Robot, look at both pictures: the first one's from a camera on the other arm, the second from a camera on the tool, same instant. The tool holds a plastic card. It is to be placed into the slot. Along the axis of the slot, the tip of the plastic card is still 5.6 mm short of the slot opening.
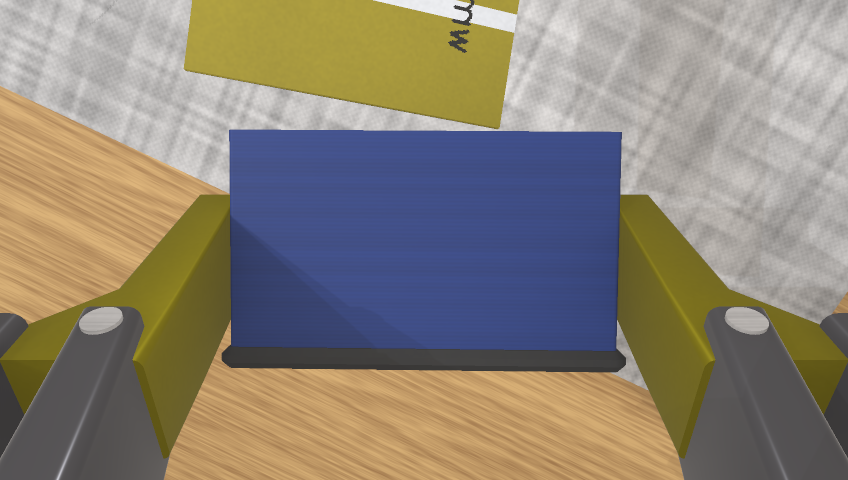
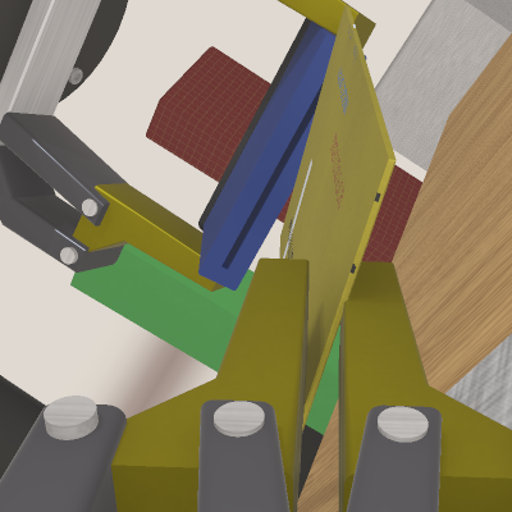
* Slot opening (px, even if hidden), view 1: (424, 134)
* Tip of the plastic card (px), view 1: (351, 101)
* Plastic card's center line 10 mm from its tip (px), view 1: (359, 42)
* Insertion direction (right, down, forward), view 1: [-0.01, 1.00, 0.06]
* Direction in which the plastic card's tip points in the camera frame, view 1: [-0.15, 0.99, 0.05]
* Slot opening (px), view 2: (278, 170)
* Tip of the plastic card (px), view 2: (312, 129)
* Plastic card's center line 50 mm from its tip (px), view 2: (318, 229)
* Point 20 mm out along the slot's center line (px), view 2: (283, 195)
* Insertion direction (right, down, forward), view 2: [-0.10, -0.41, 0.90]
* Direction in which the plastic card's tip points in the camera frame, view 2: [-0.03, -0.52, 0.85]
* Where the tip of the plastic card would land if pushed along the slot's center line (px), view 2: (309, 124)
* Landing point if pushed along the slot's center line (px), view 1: (351, 134)

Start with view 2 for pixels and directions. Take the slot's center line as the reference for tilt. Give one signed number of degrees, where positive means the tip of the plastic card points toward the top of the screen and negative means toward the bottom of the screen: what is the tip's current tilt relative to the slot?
7

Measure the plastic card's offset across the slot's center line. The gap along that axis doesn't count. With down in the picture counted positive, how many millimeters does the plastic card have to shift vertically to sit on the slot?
10.4 mm

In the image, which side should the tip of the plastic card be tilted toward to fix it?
Left

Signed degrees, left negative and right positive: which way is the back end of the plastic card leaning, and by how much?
-4°

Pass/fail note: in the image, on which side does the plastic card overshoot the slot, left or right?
Right

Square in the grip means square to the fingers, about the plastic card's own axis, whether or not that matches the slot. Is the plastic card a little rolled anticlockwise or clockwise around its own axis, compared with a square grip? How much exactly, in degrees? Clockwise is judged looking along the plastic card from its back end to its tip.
Clockwise, 14°

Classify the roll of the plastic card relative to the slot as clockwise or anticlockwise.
Anticlockwise

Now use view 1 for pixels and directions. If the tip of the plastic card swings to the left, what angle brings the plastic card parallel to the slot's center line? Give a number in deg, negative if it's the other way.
-8

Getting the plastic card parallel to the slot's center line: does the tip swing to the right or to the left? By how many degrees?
Right, 8°
